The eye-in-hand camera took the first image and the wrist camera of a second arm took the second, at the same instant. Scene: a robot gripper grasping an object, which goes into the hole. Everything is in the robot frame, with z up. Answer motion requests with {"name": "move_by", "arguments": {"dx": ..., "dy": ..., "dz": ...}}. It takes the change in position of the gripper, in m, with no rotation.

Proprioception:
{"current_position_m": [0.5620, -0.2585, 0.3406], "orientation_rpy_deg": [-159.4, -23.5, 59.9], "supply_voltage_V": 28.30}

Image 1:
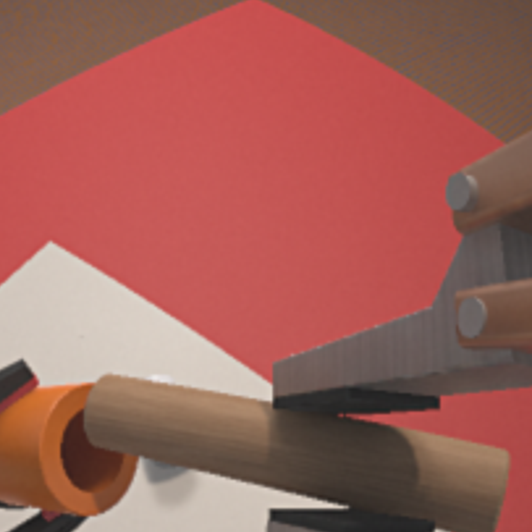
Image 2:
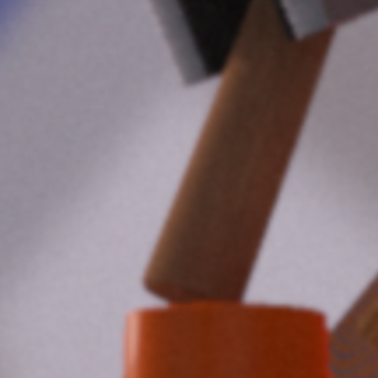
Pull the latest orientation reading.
[-159.4, -23.5, 59.9]
